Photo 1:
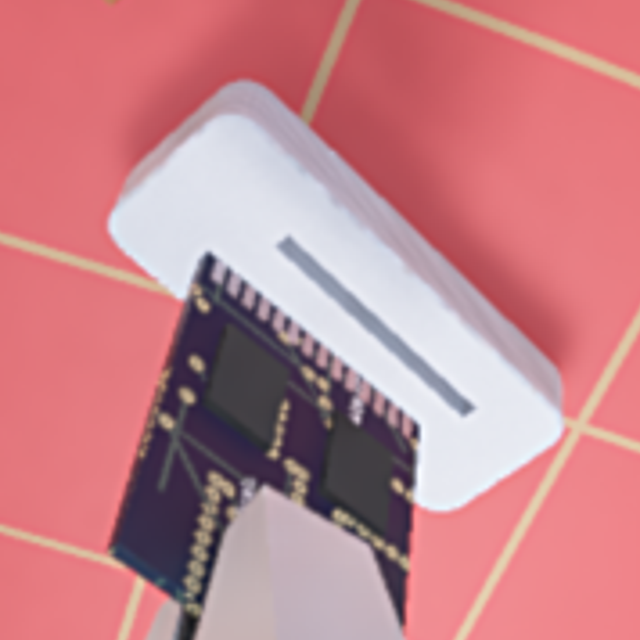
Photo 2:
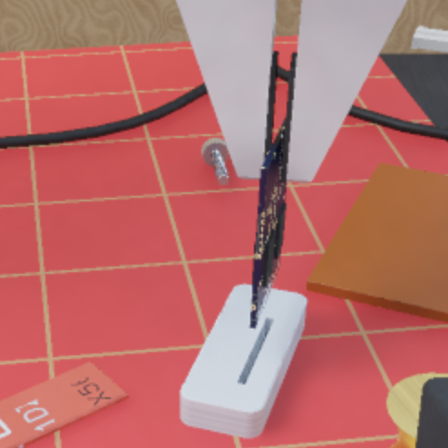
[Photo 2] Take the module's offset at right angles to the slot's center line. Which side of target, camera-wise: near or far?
Far.
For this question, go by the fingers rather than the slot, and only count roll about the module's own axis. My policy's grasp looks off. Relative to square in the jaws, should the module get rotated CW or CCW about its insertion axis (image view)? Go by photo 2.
CCW
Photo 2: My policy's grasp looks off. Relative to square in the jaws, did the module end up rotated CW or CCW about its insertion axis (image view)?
CW
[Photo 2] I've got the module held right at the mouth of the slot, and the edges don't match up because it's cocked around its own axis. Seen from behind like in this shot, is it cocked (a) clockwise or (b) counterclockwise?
b
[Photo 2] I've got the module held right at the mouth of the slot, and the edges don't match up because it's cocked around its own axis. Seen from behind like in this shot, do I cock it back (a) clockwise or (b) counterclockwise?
a
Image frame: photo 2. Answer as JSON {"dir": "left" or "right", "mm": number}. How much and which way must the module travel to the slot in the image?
{"dir": "left", "mm": 1}
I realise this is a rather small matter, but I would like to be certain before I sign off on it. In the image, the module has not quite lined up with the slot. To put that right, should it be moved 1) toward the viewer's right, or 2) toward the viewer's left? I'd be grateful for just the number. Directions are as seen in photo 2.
2
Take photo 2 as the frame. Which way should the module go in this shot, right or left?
It should go left.
